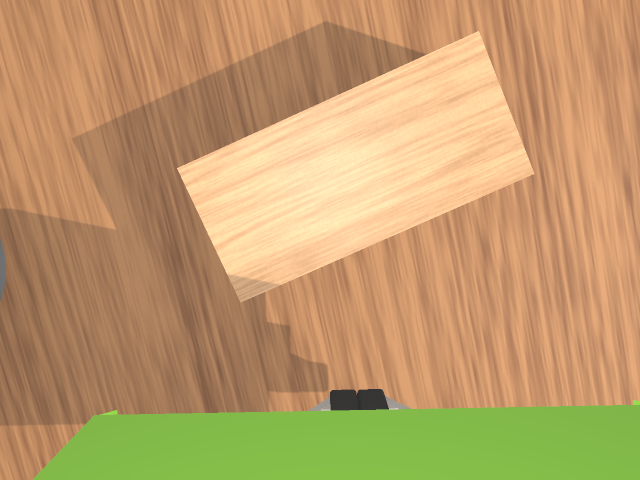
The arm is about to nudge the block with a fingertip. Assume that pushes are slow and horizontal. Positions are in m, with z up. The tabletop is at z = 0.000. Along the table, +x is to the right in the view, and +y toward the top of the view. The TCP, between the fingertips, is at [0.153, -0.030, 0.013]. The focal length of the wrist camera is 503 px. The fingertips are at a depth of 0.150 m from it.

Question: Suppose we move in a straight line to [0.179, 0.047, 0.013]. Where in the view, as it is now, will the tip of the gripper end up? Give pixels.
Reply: [453, 144]

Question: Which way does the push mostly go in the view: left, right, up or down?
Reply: up

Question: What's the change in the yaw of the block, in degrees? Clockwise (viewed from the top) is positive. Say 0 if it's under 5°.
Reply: -24

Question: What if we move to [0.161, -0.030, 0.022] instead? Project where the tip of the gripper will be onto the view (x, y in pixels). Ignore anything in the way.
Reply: [389, 416]

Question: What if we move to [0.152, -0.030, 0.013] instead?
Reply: [352, 403]

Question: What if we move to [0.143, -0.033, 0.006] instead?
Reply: [324, 403]

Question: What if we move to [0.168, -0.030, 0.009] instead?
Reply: [404, 397]
